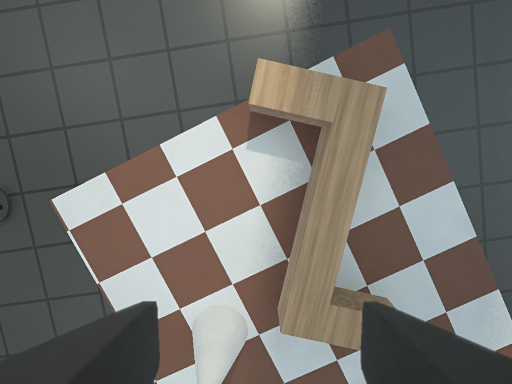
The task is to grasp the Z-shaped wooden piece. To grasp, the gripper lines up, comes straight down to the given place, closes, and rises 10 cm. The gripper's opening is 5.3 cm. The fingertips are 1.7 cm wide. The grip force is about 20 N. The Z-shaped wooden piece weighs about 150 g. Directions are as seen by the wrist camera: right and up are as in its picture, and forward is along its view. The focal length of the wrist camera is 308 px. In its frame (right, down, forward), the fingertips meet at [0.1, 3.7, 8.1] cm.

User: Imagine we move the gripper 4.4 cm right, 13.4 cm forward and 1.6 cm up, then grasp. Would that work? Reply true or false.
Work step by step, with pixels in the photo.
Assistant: Open fingertips: [282, 221] and [358, 221]
Their height above the table: 1.3 cm
Way in: clear.
The fingers overlap it by 2.0 cm from their tips.
Width at the pads: 3.2 cm
Once gripped, the pads press on it head-on.
Weight: about 150 g
Center of mass: [325, 211], 0.8 cm horizontally from the middle of where it's gripped
The pads can hold that.
Answer: true
